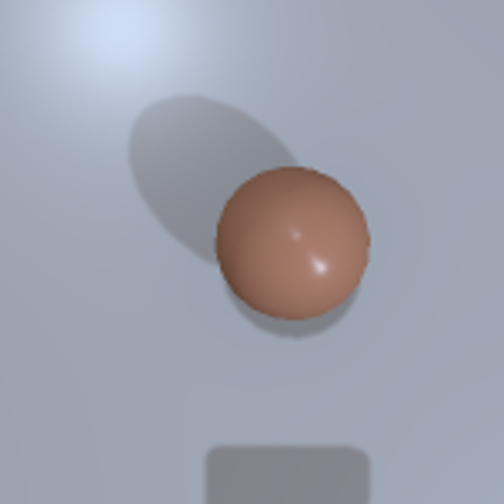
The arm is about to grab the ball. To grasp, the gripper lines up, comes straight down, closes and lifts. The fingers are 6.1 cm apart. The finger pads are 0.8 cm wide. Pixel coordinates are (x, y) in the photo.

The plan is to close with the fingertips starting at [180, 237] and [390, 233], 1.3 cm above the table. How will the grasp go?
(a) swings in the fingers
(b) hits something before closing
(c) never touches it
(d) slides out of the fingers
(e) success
e
